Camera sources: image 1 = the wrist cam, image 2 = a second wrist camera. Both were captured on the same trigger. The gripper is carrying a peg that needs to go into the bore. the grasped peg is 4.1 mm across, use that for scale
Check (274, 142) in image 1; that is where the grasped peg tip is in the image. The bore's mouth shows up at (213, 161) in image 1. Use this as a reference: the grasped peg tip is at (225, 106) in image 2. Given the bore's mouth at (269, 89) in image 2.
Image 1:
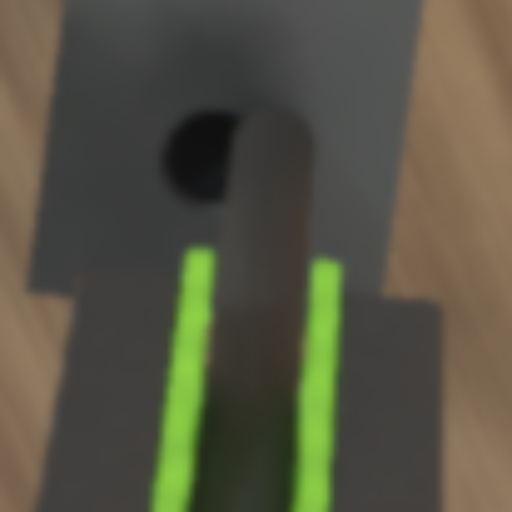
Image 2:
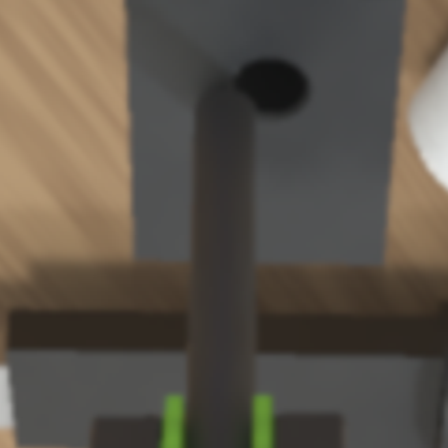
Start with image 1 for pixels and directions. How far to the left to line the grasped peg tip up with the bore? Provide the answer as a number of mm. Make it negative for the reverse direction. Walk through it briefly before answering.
Tip at (274, 142), bore at (213, 161)
Gap along the axis ≈ 0.2 mm
Pushed straight in, it lands at (275, 141)
Its miss has a component of 59.1 px to the right
Scale that way ≈ 19.95 px/mm
Offset = 59.1 / 19.95 = 3.0 mm
So: 3.0
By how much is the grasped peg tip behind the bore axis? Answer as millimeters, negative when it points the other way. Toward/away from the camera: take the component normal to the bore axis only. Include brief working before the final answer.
Image 1: tip at (274, 142), bore at (213, 161)
Image 2: tip at (225, 106), bore at (269, 89)
Let g be the gap along the axis, d the offset away from image 1's camera, and s the offset to the right in image 1
s ≈ 3.0 mm
In image 1 it looks -1.2 mm out along the axis: 0.38 g + 0.92 d - 0.02 s = -1.2
In image 2 it looks 1.1 mm out along the axis: 0.66 g - 0.75 d + 0.01 s = 1.1
Solving: g = 0.1 mm, d = -1.3 mm
So: -1.3
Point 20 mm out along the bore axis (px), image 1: (190, 341)
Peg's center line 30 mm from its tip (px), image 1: (247, 430)
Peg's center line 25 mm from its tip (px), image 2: (220, 391)
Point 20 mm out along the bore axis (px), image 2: (268, 312)
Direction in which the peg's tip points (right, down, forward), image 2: [-0.01, -0.80, 0.61]
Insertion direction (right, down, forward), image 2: [0.00, -0.80, 0.61]
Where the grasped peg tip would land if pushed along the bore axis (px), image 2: (225, 105)
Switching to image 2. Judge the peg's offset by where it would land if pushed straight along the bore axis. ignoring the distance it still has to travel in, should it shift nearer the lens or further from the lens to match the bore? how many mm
nearer the lens, 1.4 mm
